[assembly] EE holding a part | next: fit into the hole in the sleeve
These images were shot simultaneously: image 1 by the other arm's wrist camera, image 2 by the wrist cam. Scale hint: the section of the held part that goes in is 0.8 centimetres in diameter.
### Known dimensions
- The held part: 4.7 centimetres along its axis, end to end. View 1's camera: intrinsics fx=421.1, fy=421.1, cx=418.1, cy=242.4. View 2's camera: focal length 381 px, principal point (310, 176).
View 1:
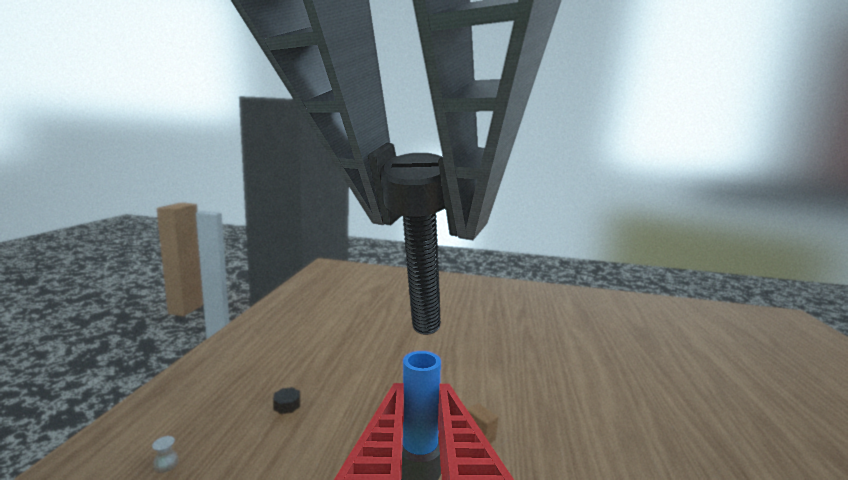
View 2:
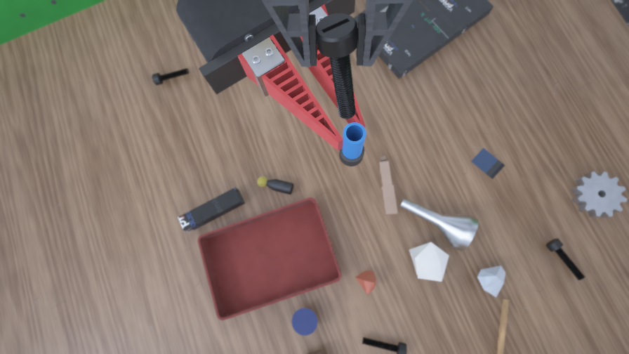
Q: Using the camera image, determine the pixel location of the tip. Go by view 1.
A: (426, 324)

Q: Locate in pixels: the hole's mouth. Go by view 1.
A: (422, 360)

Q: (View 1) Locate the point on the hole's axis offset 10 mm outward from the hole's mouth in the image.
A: (422, 329)

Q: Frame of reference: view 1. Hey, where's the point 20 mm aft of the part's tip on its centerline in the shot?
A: (422, 266)

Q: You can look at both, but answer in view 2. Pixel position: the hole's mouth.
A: (354, 133)

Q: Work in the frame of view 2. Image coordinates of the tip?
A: (347, 112)

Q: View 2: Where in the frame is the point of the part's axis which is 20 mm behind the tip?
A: (342, 80)

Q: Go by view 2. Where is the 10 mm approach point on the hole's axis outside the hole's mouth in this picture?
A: (355, 126)

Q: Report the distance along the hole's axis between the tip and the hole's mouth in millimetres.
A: 15 mm

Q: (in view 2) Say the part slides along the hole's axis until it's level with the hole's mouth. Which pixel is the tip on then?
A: (346, 123)

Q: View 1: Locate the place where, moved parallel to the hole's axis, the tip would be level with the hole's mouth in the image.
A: (425, 372)

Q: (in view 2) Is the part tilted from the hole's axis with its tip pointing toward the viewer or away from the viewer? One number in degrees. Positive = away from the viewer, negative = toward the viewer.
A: -18

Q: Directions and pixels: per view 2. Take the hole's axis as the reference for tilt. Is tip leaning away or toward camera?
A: toward

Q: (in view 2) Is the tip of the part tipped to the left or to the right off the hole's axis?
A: right

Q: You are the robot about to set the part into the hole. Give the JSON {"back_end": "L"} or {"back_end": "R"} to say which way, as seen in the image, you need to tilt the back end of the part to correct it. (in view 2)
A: {"back_end": "R"}

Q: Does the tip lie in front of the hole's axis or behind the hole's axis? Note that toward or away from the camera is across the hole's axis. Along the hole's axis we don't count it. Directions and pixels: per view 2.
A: behind

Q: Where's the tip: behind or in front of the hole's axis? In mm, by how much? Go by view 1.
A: in front, 6 mm

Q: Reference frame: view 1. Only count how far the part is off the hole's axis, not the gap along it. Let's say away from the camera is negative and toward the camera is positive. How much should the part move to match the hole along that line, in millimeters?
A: -6 mm

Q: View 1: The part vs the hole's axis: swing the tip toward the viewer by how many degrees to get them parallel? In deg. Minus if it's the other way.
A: +20

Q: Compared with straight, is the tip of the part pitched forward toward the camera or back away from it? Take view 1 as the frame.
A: The tip is pitched back away from the camera.
